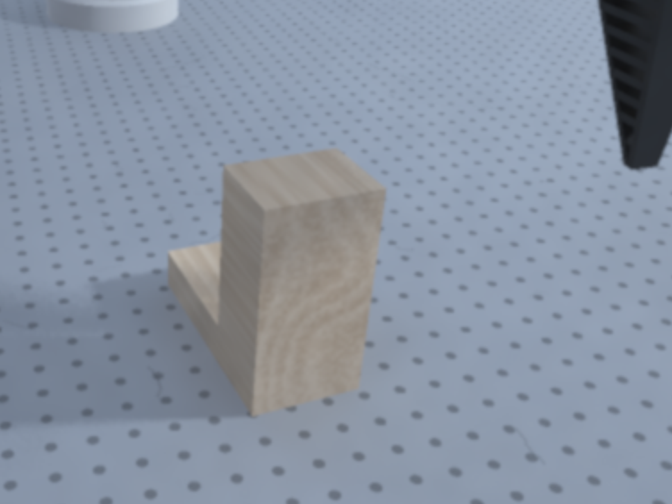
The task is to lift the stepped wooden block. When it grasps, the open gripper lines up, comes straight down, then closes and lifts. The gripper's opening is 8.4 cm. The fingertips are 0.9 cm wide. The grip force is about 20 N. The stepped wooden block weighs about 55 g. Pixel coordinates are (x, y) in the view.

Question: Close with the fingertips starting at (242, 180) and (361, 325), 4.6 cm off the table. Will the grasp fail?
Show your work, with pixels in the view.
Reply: Way in: clear.
The fingers overlap it by 2.3 cm from their tips.
Width at the pads: 2.7 cm
Once gripped, the pads press on it head-on.
Weight: about 55 g
Center of mass: (278, 285), 1.0 cm horizontally from the middle of where it's gripped
The pads can hold that.
Answer: No
